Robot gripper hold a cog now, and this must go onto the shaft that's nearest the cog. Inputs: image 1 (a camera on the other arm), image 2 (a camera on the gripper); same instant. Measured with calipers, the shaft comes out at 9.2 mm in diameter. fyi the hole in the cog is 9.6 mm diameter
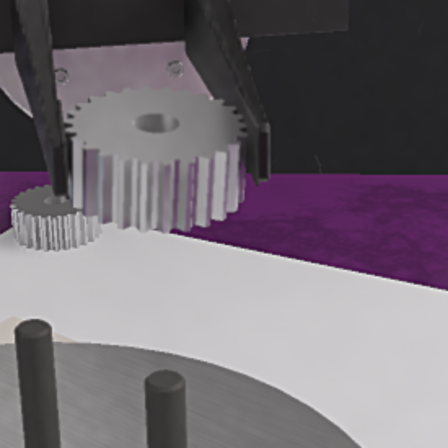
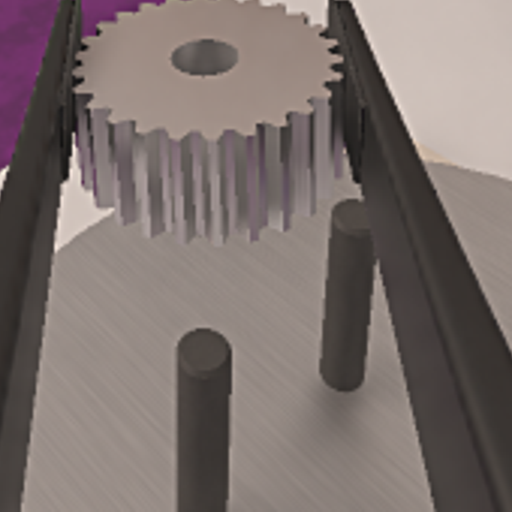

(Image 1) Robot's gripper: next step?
Tilt the cog's rear end 4 degrees to the left and 6 degrees further from the camera, pivoting on its leading end. Shift the cog 0.6 mm to the right and 3.7 mm nearer to the camera. Then push it straight on.
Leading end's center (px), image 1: (154, 188)
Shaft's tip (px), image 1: (164, 378)
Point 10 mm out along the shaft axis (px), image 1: (163, 338)
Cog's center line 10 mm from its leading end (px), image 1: (155, 146)
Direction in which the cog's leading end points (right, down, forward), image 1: [-0.02, 0.87, 0.50]
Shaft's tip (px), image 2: (204, 349)
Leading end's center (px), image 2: (210, 151)
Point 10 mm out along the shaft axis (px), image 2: (204, 304)
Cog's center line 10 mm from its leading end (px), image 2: (206, 90)
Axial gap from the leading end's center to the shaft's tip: 44.0 mm
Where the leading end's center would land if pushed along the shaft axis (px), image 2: (206, 370)
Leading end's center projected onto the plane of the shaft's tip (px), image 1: (161, 370)

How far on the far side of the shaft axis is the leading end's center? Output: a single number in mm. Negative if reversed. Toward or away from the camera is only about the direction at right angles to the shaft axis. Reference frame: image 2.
-3.7

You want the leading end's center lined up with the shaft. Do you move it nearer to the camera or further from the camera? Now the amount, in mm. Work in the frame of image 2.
Further, 3.7 mm
